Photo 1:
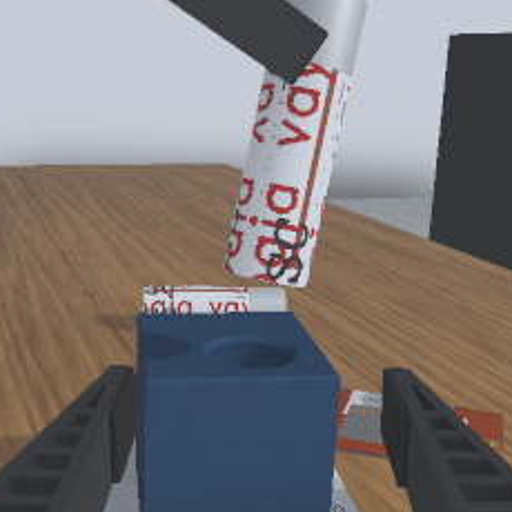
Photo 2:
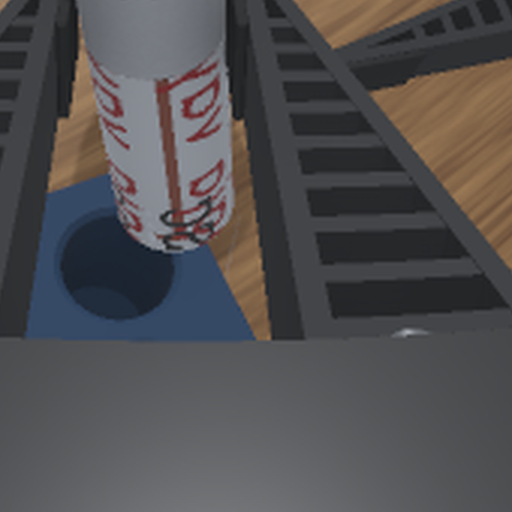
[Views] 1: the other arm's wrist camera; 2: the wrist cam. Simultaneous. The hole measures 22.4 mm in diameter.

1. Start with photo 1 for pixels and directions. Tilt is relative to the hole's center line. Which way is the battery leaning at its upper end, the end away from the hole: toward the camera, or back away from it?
Back away from it
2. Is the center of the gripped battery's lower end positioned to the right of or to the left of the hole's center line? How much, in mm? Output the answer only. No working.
right, 2.5 mm
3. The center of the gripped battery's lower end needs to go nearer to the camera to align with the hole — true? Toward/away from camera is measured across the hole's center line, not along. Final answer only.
no
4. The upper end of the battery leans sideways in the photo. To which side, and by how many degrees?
Right, 9°
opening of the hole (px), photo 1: (250, 351)
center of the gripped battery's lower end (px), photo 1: (264, 278)
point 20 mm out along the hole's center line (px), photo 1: (254, 278)
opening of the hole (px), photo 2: (118, 264)
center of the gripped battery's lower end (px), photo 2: (175, 201)
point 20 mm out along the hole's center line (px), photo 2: (131, 226)
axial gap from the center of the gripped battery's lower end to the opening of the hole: 22.3 mm
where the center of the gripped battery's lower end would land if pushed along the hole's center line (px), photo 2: (157, 246)
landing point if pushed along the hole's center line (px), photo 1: (259, 363)
